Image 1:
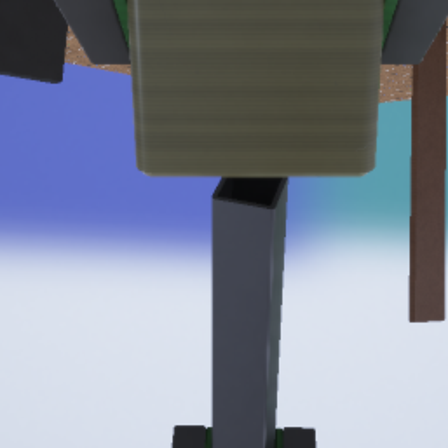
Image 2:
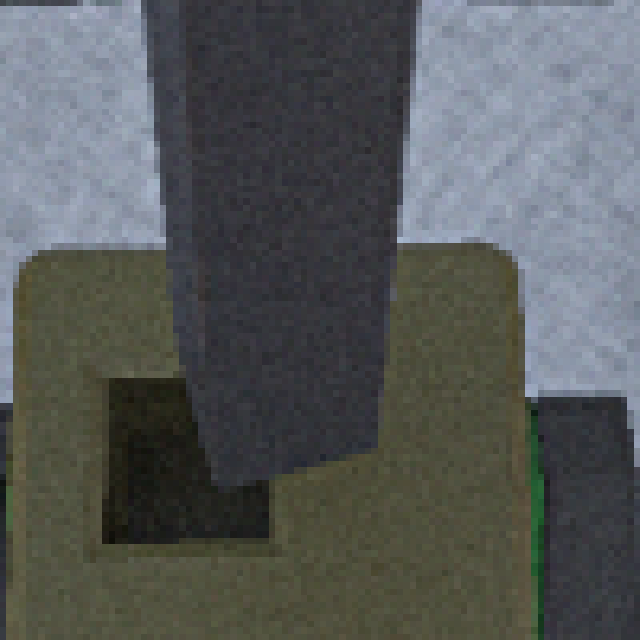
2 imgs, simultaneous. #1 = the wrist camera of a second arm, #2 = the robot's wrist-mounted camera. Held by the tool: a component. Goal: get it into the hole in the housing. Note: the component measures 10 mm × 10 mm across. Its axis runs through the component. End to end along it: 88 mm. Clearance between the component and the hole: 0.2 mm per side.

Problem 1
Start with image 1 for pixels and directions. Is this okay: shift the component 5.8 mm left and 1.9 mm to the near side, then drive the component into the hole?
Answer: Not yet. That move goes the wrong way. Swing the component's tail end 7° to the near side, pivoting on its tip. Roll it 15° clockwise, as seen from its tail end. Move the component 5.8 mm right and 1.9 mm to the near side. Then guide it straight in.
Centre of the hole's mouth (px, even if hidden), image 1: [289, 137]
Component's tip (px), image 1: [250, 185]
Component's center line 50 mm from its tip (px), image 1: [245, 413]
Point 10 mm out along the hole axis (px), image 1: [288, 197]
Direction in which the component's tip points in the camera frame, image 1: [0.02, -0.90, -0.44]
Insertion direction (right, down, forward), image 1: [0.00, -0.95, -0.32]
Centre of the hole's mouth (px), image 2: [187, 455]
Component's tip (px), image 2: [276, 391]
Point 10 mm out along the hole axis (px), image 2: [177, 424]
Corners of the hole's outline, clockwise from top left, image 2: [103, 373], [270, 371], [272, 538], [102, 540]
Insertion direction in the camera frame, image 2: [0.03, 0.30, 0.95]
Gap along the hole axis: 9.1 mm
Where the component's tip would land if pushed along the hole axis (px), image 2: [279, 421]
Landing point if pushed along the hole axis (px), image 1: [250, 132]

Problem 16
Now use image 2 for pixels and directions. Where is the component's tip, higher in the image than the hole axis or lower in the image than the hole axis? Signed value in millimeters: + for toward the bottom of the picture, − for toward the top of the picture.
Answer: -2.1

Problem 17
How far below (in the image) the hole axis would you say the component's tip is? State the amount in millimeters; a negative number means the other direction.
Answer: -2.1
